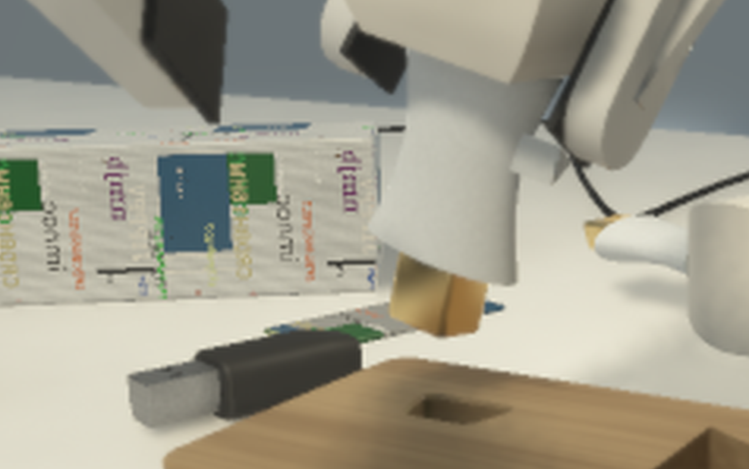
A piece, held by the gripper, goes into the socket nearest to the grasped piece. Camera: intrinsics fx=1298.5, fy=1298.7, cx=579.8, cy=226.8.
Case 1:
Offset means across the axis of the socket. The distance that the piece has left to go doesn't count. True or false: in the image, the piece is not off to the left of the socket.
False
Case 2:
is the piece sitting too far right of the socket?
no
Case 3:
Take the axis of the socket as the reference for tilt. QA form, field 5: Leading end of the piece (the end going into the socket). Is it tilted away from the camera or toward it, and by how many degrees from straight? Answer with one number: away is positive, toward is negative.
9°
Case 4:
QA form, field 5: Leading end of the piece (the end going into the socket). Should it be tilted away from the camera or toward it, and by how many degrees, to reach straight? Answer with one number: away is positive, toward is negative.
-9°
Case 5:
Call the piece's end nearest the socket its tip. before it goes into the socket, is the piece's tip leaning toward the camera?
no
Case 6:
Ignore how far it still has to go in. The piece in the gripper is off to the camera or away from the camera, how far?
Away from the camera, 6 mm.
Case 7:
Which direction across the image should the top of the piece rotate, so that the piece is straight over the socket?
Left
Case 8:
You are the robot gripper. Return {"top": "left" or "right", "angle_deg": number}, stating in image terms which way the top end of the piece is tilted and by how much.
{"top": "right", "angle_deg": 13}
